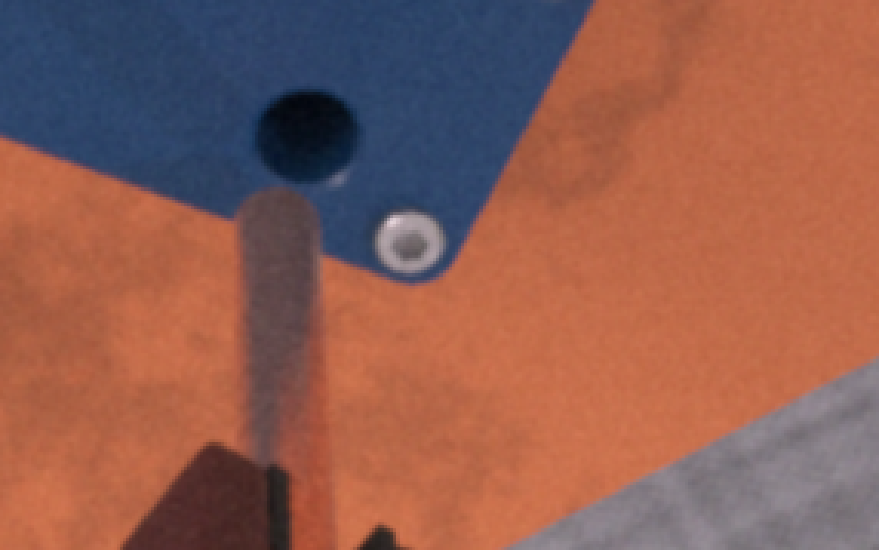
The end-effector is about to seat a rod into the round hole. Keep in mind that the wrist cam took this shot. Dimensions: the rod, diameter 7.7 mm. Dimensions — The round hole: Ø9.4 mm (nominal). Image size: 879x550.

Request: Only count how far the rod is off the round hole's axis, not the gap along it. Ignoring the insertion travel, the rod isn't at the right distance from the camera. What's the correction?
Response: Bring it closer to the camera.
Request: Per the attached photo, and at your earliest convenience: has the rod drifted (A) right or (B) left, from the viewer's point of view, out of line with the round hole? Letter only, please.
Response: B
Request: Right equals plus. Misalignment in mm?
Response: -3 mm
